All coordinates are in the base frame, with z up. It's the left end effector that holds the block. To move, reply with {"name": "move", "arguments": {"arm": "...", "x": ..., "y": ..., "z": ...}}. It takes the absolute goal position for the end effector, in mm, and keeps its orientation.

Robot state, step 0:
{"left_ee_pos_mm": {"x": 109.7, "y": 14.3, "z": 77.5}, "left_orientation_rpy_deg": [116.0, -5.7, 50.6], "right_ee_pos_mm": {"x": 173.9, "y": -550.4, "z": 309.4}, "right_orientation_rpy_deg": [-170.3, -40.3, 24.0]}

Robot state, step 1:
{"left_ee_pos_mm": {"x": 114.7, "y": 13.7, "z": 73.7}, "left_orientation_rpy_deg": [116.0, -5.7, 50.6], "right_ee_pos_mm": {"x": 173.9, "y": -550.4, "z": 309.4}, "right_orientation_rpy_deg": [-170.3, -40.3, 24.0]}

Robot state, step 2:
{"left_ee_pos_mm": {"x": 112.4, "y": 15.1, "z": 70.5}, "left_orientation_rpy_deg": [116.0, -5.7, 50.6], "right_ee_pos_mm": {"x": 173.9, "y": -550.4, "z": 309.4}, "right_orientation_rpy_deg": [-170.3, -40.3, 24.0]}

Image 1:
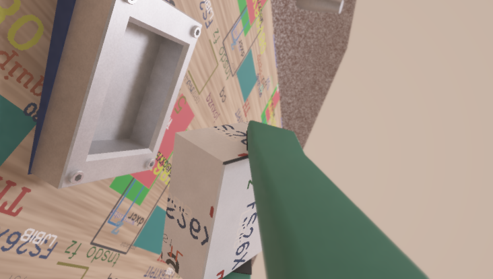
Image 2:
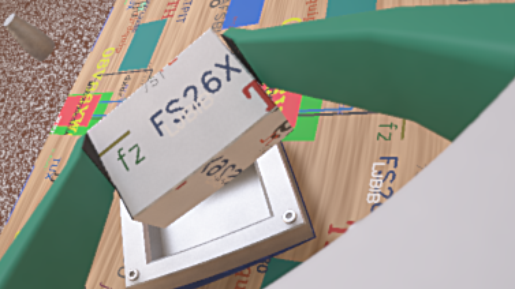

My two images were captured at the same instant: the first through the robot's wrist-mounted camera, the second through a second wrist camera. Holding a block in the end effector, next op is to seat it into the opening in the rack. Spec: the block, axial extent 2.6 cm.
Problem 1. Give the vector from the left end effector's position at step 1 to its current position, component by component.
{"x": -2.3, "y": 1.4, "z": -3.2}
